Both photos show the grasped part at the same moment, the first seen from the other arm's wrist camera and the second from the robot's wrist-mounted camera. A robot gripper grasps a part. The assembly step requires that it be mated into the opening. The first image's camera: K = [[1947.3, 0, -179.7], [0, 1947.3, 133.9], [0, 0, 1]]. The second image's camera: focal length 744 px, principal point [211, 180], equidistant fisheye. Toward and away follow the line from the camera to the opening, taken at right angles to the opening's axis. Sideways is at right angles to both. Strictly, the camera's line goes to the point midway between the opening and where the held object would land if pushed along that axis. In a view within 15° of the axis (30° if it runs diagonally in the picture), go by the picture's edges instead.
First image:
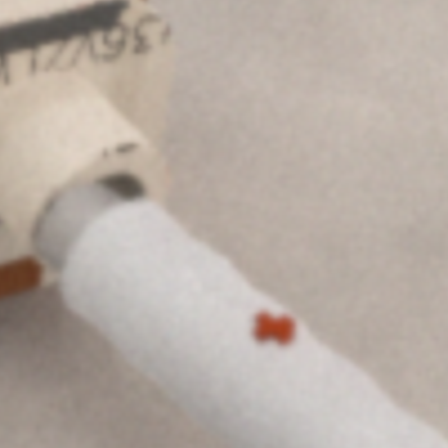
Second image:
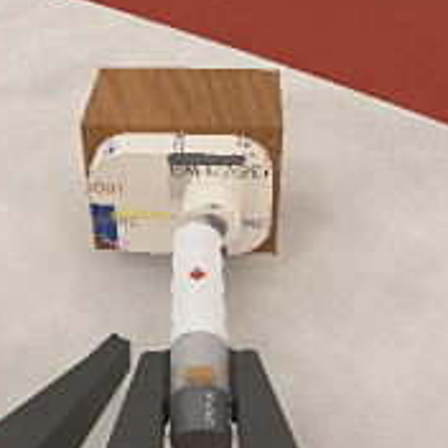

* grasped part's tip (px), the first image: [75, 222]
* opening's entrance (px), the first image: [103, 213]
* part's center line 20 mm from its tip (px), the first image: [202, 333]
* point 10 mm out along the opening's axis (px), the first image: [159, 271]
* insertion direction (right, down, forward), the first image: [-0.44, -0.55, 0.71]
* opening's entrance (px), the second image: [210, 227]
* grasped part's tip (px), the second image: [196, 227]
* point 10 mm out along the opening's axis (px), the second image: [208, 250]
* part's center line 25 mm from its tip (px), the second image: [197, 285]
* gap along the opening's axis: 1 mm
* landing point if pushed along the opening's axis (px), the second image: [196, 226]
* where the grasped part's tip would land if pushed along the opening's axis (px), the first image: [72, 219]

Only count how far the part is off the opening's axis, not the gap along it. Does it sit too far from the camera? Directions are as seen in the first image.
No.

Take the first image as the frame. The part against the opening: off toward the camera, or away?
toward the camera

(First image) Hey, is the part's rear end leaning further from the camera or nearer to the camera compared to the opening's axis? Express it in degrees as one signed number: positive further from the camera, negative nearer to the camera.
0

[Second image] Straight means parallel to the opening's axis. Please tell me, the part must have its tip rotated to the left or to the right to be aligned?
To the right.

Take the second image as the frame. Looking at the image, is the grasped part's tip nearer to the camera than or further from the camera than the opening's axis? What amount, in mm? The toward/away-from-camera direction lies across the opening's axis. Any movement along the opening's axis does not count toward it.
0 mm
